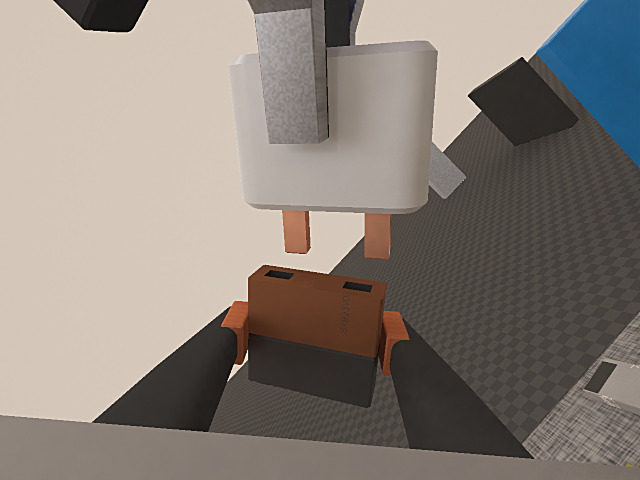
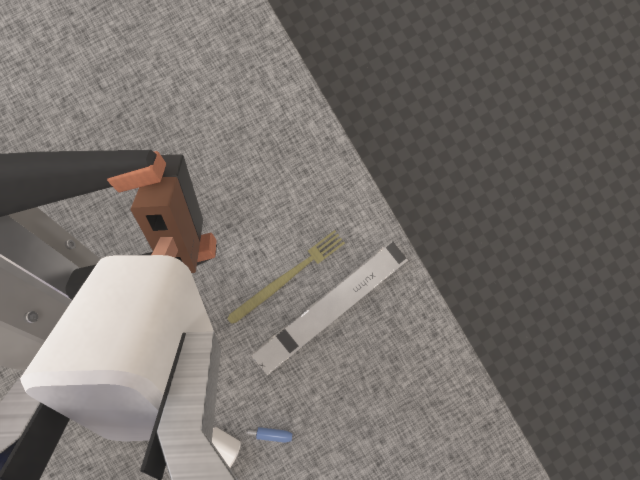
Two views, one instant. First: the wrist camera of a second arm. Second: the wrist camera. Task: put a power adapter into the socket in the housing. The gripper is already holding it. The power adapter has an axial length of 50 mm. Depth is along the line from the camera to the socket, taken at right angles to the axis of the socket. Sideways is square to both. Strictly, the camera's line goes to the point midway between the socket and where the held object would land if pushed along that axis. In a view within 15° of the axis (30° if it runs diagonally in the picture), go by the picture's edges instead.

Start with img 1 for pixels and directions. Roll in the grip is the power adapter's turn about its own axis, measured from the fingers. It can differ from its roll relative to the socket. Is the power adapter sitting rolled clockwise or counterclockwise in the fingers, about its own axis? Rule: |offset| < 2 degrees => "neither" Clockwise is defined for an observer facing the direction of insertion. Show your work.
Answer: Across its leading end, its midline runs from (287, 250) to (389, 257)
Square in the fingers, that would run from (287, 250) to (389, 257)
So it's rolled about 0°
Answer: neither

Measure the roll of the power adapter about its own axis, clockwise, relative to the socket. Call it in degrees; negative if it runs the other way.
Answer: -1

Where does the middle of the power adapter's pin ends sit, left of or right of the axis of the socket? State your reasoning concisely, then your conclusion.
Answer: Leading end at (336, 254), socket at (317, 280)
Gap along the axis ≈ 6.9 mm
Pushed straight in, it lands at (334, 277)
Its miss has a component of 17.1 px right
Scale that way ≈ 3.64 px/mm
Offset = 17.1 / 3.64 = 4.7 mm
Answer: Right

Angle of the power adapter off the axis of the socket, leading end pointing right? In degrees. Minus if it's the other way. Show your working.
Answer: Leading end at (336, 254)
50 mm back along its center line: (332, 50)
If it were straight, that would be at (351, 53)
The difference has a component of 19.3 px left
At about 4.35 px/mm, that's 19.3 / 4.35 = 4.4 mm
Its tail end leans asin(4.4 / 50) = 5° that way, so its leading end points right
Answer: +5

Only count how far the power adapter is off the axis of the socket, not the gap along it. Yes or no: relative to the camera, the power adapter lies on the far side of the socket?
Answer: Yes

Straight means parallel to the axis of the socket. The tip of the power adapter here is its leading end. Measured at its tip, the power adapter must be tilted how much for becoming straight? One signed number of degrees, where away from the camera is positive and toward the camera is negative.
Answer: -5°

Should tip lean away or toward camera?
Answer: toward
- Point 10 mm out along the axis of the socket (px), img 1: (319, 245)
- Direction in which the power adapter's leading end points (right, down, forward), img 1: [0.05, 0.92, 0.38]
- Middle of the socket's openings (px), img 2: (167, 244)
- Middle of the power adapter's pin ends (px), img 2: (179, 264)
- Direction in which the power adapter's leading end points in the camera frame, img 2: [-0.05, -0.69, 0.72]
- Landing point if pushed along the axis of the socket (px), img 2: (181, 250)
